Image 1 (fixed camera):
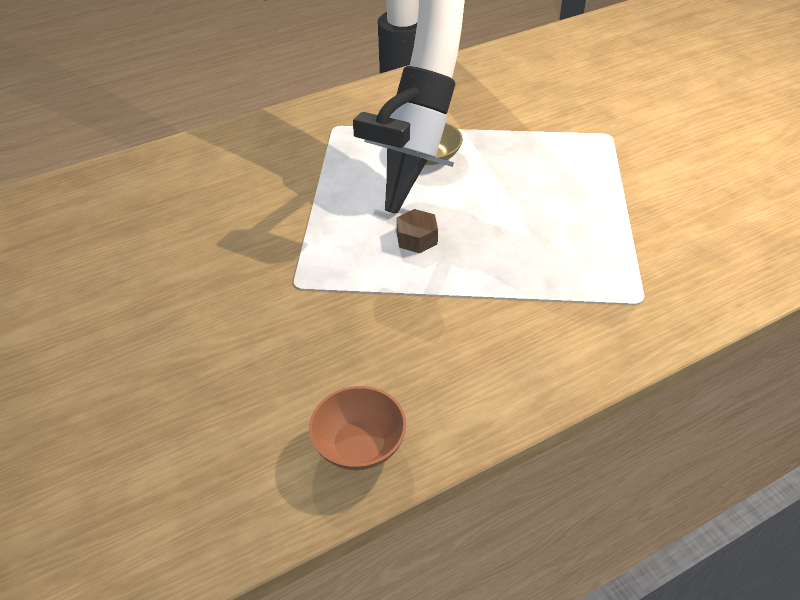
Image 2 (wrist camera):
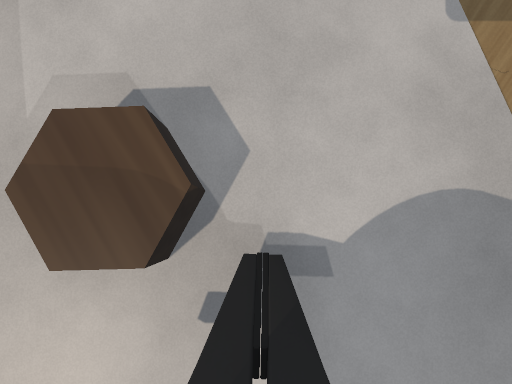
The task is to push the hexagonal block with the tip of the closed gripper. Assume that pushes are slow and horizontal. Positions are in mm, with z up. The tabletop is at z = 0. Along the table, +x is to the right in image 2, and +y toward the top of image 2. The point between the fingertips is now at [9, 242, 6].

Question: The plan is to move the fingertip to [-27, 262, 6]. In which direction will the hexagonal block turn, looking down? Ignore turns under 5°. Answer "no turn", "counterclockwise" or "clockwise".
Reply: no turn

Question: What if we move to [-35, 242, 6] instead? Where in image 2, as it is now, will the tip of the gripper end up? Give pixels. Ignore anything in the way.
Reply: [138, 268]
